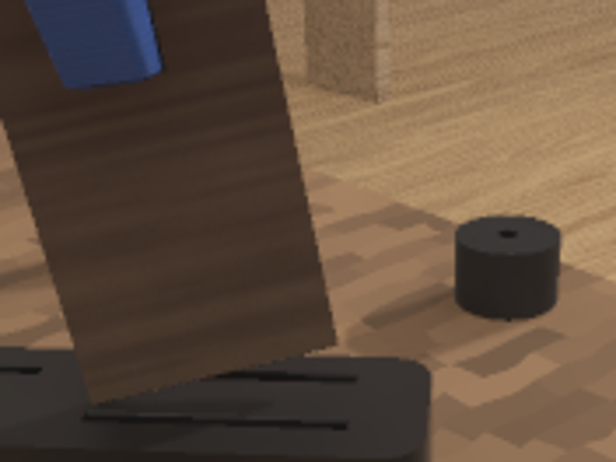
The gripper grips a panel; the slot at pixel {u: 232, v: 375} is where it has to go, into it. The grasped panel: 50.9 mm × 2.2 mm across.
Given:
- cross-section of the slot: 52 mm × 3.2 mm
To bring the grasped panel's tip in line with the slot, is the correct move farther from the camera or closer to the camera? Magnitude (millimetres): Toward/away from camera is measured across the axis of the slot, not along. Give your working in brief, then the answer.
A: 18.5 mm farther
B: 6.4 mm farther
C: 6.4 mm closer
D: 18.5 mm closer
Lower end at [216, 373], slot at [232, 375]
Gap along the axis ≈ 4.0 mm
Pushed straight in, it lands at [217, 391]
Its miss has a component of 14.8 px closer to the camera
Scale that way ≈ 2.3 px/mm
Offset = 14.8 / 2.3 = 6.4 mm
Final answer: B
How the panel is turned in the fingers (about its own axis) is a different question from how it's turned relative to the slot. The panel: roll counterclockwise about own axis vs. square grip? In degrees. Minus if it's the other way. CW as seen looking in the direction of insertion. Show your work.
Across its lower end, its midline runs from [92, 403] to [337, 344]
Square in the fingers, that would run from [105, 378] to [333, 368]
So it's rolled about 26° counterclockwise
Final answer: 26
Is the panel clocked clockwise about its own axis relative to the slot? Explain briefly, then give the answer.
Across its lower end, its midline runs from [92, 403] to [337, 344]
Matched to the slot, that would run from [97, 388] to [338, 358]
So it's rolled about 16° counterclockwise
Final answer: no
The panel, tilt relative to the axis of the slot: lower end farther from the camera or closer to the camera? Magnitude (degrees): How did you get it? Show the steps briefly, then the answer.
If it were straight, the panel would be seen about 62° from end-on
It's seen about 67° from end-on
Its upper end leans 67 - 62 = 5° farther from the camera, so its lower end points closer to the camera
Final answer: closer, 5°
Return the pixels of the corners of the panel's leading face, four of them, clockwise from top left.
[92, 401], [337, 342], [338, 346], [92, 405]
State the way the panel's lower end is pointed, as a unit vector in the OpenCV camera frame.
[0.18, 0.87, 0.45]
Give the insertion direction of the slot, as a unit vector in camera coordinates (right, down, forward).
[0.02, 0.86, 0.50]
